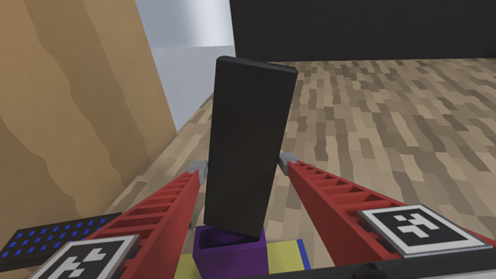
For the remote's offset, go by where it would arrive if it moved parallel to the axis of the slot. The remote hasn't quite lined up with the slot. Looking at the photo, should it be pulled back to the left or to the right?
It should be pulled back to the left.
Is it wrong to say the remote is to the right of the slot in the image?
No
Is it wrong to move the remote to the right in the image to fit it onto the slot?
Yes
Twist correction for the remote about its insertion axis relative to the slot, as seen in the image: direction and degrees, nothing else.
counterclockwise 14°
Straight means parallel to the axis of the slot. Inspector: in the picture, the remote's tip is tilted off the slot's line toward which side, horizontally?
Left
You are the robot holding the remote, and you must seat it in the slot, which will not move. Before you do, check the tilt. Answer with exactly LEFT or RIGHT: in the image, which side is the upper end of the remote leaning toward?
RIGHT
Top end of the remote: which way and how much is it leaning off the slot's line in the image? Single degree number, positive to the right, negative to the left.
15°
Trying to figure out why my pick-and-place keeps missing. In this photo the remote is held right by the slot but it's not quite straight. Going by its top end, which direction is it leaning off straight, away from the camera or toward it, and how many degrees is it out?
Away from the camera, 7°
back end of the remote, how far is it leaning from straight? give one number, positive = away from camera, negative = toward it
+7°
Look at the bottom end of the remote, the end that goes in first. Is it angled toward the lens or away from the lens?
toward
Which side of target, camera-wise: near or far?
Far.
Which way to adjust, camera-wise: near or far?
Near.
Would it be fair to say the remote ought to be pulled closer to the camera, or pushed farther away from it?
pulled
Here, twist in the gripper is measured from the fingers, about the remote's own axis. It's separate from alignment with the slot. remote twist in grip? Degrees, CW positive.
+14°
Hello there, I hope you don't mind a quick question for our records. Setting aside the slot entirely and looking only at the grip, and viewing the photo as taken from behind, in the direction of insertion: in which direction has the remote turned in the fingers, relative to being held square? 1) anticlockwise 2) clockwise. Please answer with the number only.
2
